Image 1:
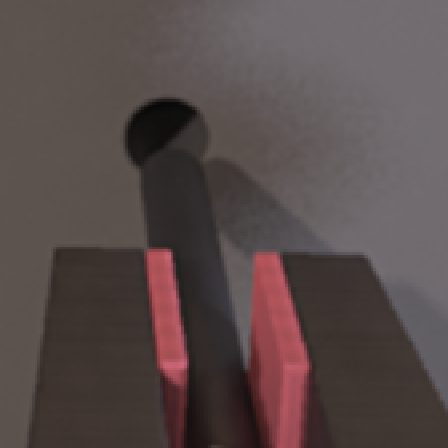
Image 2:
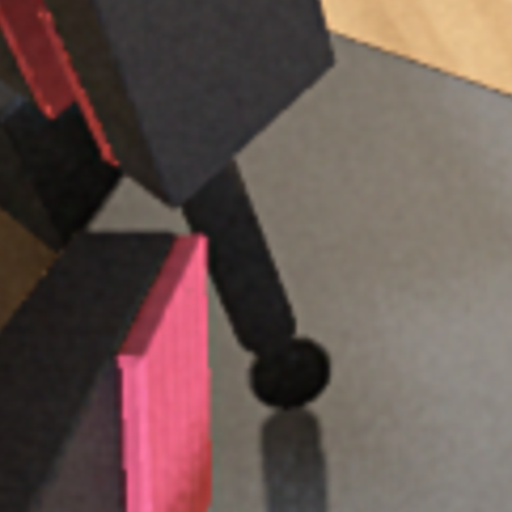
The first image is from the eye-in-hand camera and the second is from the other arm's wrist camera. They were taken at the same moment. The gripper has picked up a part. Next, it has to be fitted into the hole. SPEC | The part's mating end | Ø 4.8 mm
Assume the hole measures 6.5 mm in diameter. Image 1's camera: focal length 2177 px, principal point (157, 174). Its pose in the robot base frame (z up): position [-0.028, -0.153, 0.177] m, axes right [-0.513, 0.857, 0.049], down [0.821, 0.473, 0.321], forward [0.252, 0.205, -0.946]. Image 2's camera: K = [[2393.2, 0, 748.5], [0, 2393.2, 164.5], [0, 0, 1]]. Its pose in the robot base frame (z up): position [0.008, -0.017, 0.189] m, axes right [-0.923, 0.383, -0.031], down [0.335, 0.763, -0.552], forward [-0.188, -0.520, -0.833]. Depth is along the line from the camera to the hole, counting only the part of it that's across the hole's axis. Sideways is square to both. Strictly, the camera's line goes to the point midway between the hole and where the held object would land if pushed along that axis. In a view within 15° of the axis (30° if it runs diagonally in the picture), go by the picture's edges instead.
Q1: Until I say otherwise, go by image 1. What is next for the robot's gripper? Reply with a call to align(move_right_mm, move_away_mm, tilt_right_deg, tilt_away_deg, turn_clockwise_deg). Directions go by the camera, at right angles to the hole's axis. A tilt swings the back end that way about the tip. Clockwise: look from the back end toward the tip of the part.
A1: align(0.1, -0.5, 0, 0, 0)
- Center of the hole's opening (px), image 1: (167, 139)
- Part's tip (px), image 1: (172, 178)
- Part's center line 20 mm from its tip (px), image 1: (189, 279)
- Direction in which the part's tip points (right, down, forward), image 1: [-0.05, -0.32, 0.95]
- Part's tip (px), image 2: (266, 329)
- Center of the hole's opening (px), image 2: (289, 372)
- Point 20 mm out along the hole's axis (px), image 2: (238, 243)
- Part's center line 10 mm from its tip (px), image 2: (239, 263)
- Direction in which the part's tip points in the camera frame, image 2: [0.03, 0.55, 0.83]
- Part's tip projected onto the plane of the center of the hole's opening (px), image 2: (285, 377)
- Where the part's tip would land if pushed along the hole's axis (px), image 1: (166, 145)
